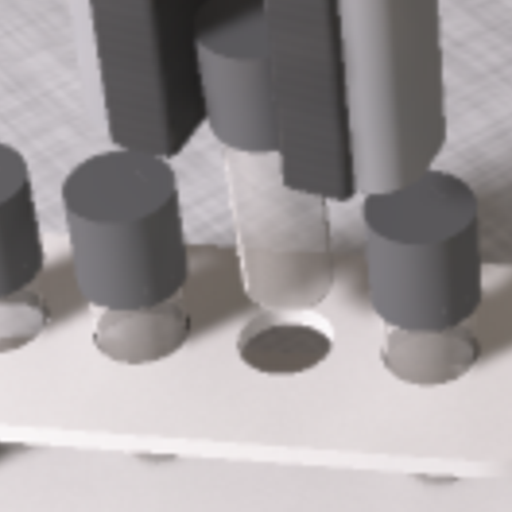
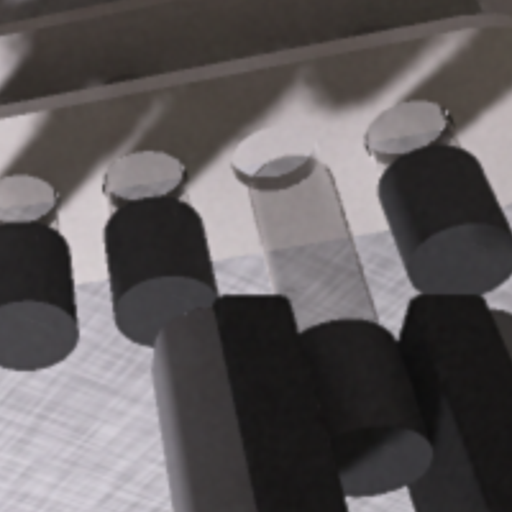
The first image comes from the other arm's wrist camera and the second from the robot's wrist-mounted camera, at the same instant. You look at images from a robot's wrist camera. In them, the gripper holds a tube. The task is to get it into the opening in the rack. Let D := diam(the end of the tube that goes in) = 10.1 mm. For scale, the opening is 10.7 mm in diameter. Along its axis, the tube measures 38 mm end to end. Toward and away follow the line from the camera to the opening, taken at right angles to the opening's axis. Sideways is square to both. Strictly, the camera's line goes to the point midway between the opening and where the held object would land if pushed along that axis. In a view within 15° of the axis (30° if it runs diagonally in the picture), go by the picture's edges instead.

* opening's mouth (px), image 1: [285, 340]
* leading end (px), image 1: [290, 283]
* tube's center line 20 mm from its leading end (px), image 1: [271, 149]
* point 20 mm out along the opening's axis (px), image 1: [269, 204]
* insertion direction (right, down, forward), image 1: [0.01, 0.77, 0.64]
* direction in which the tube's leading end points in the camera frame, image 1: [0.02, 0.74, 0.67]
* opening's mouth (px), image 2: [275, 159]
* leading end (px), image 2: [289, 181]
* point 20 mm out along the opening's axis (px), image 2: [310, 280]
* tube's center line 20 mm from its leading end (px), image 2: [327, 316]
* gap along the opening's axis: 7 mm
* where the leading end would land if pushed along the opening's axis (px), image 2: [278, 144]
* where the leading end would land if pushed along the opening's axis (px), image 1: [295, 326]
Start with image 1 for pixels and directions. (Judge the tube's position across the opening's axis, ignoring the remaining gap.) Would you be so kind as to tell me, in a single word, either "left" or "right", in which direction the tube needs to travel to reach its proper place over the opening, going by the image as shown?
left
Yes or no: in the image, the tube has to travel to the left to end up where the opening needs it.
Yes
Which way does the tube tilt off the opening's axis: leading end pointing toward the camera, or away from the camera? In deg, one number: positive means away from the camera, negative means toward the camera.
2
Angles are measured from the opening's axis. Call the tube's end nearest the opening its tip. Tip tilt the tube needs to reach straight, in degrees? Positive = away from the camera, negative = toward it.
-2°
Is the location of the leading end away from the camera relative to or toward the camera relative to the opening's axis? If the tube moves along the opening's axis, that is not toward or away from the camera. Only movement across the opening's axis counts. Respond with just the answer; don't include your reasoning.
away
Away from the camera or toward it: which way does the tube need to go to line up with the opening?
toward
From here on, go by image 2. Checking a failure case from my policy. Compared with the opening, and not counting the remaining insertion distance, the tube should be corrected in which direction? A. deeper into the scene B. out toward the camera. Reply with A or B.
A
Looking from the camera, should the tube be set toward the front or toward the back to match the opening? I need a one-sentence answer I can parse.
It should be set toward the back.
